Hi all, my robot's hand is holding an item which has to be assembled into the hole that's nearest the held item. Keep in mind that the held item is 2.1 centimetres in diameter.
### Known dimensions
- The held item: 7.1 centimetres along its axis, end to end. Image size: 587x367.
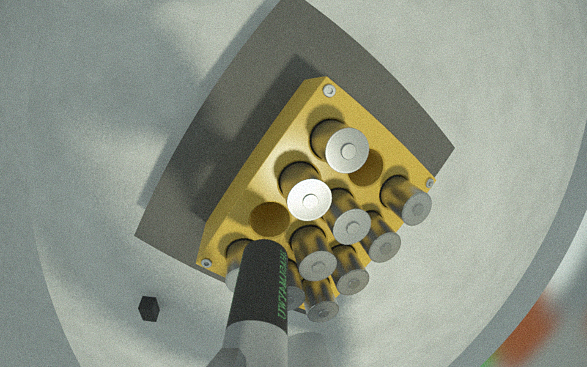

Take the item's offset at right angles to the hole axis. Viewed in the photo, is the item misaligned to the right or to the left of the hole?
Left
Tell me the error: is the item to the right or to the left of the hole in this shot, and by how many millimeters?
To the left, 5.3 millimeters
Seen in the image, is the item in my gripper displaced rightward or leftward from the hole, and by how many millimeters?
Leftward, 5.3 mm
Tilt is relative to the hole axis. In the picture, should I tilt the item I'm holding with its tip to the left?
Yes
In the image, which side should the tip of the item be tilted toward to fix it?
Left
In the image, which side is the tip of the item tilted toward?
Right
